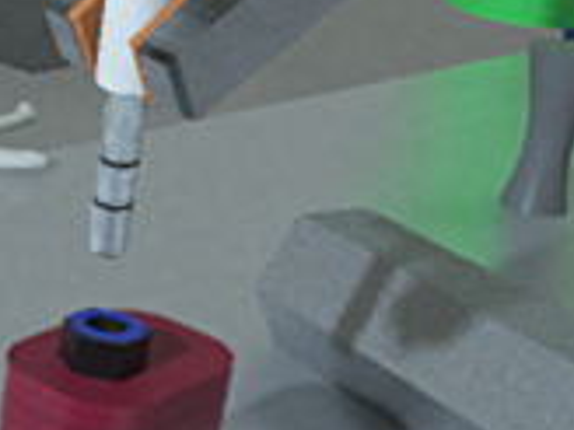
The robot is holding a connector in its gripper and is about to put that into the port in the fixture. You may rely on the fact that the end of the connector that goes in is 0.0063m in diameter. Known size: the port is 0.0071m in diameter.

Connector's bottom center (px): (106, 250)
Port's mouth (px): (107, 324)
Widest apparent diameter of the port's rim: 44 px
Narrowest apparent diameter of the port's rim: 17 px
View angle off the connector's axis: 61°
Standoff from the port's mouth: 0.012 m
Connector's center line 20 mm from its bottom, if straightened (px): (123, 133)
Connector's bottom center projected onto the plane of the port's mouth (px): (96, 319)

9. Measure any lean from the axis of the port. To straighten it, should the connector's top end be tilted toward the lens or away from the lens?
Away from the lens, 8 degrees.

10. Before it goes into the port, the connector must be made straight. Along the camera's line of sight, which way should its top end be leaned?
Away from the camera
